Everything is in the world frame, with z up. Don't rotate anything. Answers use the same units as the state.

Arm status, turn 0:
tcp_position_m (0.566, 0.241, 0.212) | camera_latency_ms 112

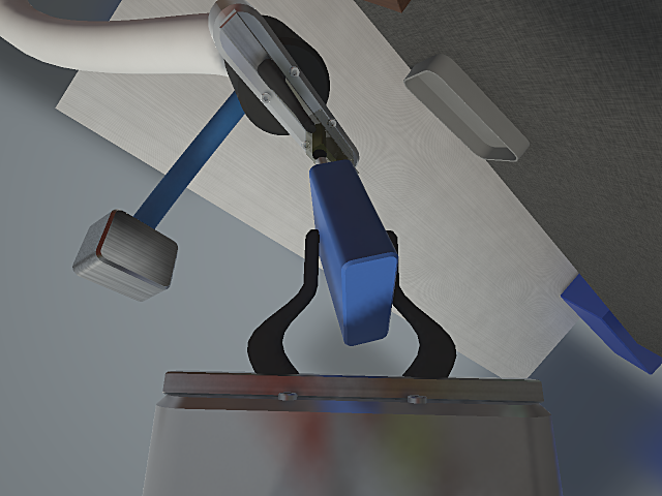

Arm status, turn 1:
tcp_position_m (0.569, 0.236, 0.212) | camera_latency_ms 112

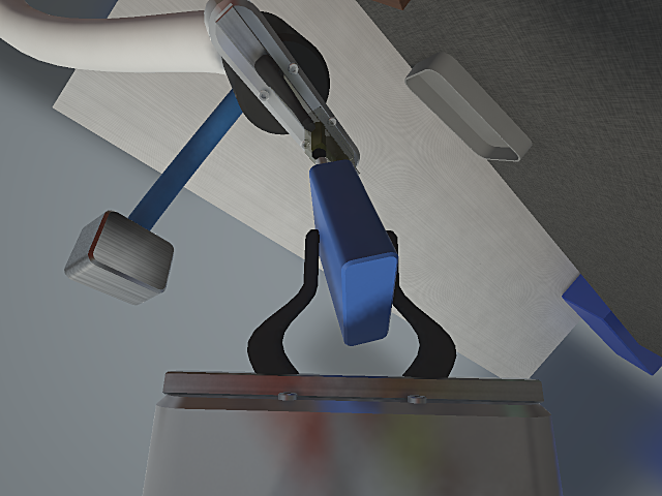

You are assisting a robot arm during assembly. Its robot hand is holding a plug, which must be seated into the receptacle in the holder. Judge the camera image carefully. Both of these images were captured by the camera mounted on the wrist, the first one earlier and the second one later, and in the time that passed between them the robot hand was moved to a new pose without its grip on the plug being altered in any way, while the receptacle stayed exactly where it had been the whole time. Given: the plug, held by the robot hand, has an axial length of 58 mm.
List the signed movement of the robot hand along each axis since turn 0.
(0.003, -0.005, 0.000)
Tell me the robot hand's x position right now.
0.569
